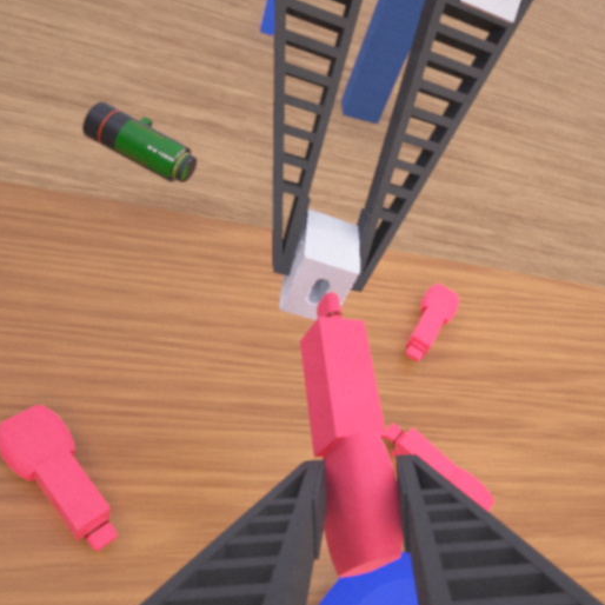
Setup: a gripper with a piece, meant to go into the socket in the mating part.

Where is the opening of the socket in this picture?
(318, 292)
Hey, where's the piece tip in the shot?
(326, 300)
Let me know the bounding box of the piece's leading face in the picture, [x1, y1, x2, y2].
[317, 292, 336, 308]
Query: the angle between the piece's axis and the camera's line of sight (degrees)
59
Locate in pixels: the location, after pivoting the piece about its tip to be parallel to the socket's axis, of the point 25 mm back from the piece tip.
(324, 370)
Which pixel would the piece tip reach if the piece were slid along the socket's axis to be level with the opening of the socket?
(327, 277)
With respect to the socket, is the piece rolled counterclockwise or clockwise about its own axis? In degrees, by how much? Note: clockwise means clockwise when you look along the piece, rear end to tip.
1 degree clockwise
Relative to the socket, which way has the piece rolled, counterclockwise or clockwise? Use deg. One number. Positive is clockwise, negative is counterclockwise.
1
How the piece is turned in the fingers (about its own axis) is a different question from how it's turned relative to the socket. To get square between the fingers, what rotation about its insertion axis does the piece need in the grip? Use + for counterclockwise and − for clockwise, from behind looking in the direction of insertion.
28°
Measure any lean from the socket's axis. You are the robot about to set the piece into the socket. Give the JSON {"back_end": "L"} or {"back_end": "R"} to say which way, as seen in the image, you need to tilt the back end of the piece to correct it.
{"back_end": "L"}
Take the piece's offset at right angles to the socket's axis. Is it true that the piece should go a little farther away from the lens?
Yes
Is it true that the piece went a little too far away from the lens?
No
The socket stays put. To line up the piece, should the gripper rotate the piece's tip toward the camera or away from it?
Rotate the tip 16° away from the camera.
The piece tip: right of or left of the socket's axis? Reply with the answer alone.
Right
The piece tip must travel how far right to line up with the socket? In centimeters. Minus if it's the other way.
-0.24
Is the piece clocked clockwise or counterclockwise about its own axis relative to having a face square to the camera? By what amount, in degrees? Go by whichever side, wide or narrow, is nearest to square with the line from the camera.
28 degrees clockwise
